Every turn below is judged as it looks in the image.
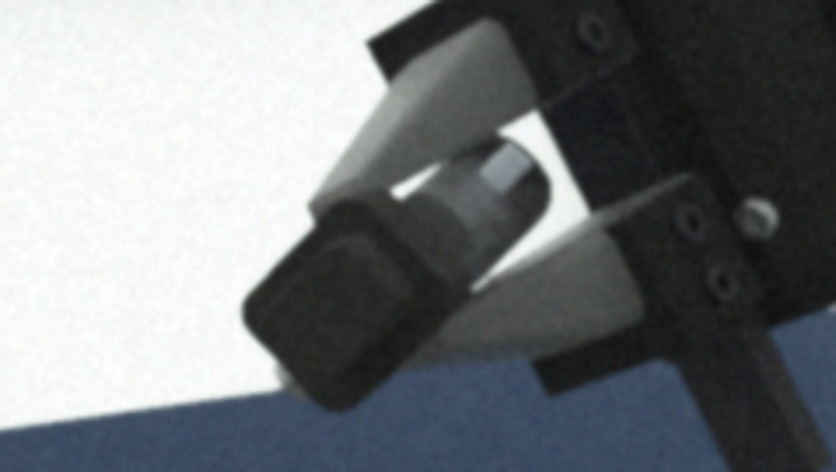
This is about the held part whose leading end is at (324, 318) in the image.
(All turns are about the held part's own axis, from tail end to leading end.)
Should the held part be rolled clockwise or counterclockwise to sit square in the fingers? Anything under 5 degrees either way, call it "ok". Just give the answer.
Clockwise
